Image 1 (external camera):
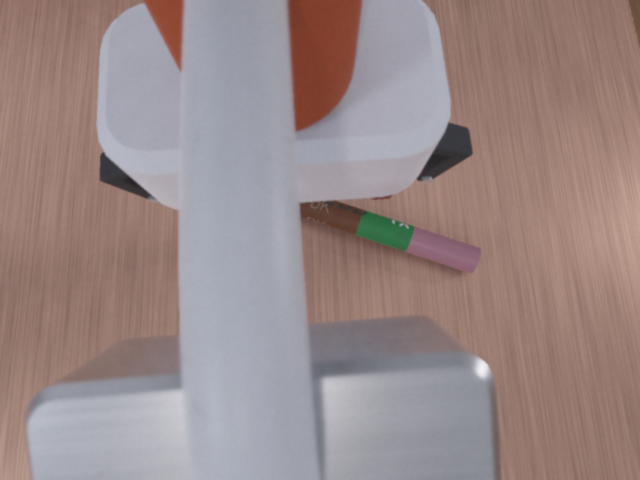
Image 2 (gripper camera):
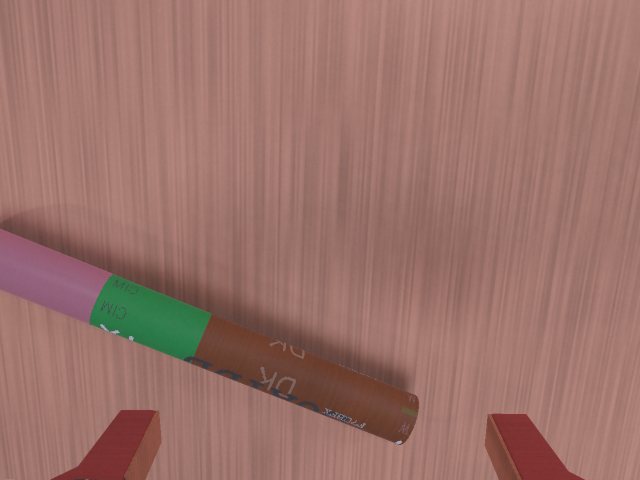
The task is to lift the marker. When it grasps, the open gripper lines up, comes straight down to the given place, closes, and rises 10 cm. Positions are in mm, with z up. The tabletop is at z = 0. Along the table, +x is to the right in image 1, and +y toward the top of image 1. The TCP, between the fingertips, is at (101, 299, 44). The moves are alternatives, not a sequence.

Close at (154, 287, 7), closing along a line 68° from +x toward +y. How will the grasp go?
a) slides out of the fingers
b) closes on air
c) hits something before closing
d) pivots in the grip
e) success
e

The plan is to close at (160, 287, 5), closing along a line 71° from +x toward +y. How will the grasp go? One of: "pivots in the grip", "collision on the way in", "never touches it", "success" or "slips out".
success

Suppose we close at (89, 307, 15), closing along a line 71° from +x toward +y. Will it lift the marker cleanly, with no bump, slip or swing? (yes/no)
no

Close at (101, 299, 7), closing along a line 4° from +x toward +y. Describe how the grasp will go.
A finger hits the marker on the way in.

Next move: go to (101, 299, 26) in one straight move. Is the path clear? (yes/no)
yes

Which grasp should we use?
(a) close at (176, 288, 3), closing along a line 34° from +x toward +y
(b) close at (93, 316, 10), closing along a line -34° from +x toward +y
(a)
